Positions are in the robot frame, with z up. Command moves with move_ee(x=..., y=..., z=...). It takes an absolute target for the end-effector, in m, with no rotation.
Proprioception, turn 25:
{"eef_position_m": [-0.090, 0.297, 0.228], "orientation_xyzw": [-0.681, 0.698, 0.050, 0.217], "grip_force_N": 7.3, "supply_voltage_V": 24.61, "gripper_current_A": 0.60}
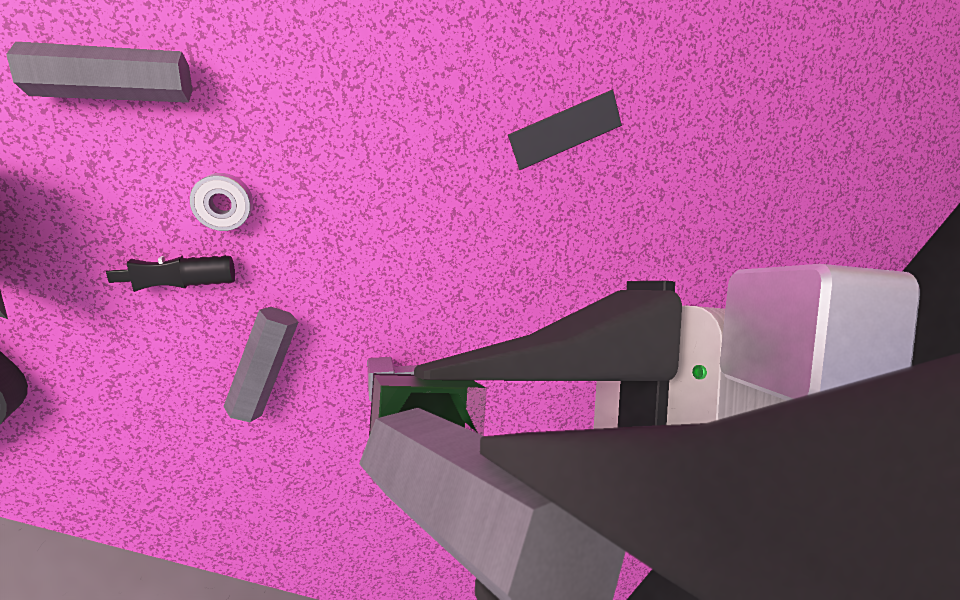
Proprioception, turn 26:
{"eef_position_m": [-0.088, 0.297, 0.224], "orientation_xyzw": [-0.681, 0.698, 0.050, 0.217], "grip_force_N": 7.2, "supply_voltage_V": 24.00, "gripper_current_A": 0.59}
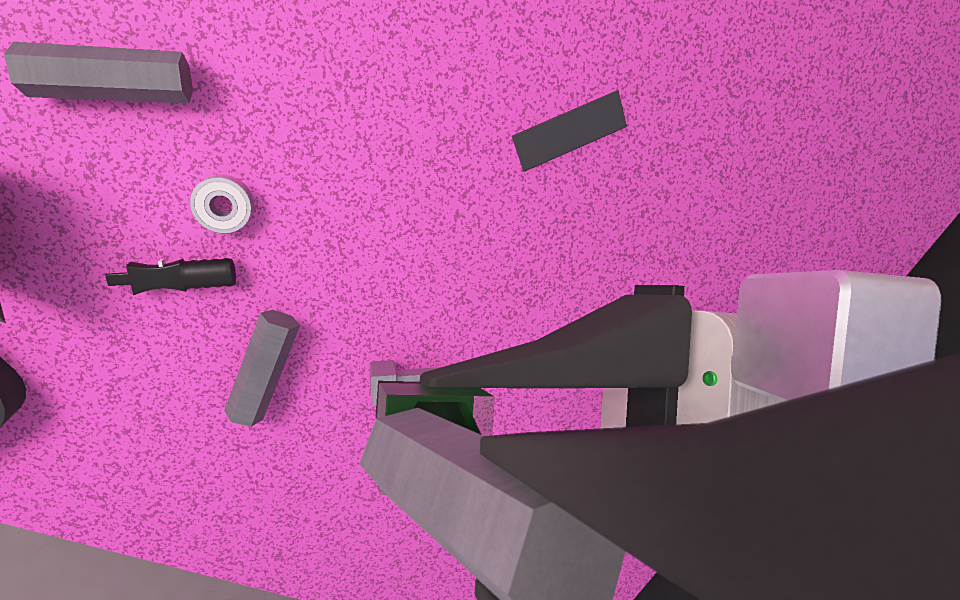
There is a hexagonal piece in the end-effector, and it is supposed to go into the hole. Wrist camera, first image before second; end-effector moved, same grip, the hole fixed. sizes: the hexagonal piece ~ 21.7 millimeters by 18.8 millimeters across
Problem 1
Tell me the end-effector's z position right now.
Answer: 0.224

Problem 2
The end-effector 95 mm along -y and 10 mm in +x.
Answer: move_ee(x=-0.078, y=0.202, z=0.224)
